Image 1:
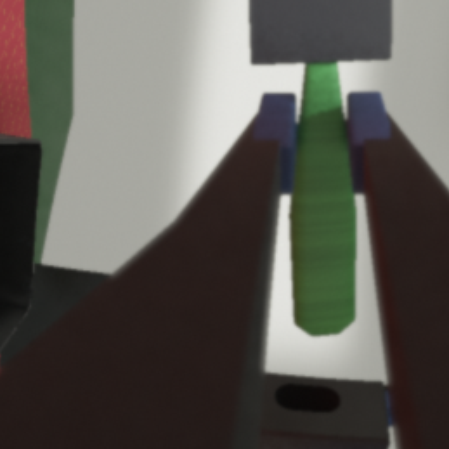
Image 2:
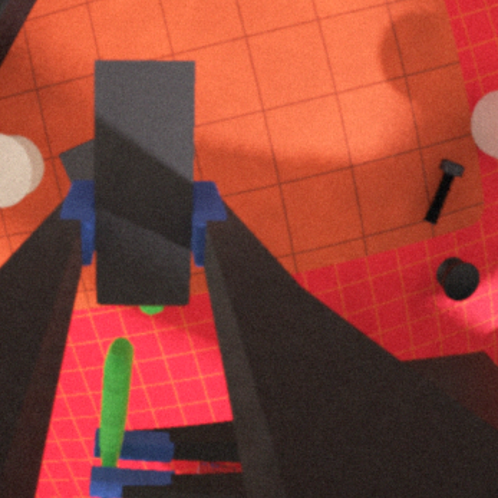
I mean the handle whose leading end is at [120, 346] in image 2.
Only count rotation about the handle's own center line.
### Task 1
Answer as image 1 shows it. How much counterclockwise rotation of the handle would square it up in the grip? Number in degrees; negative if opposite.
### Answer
-7.5
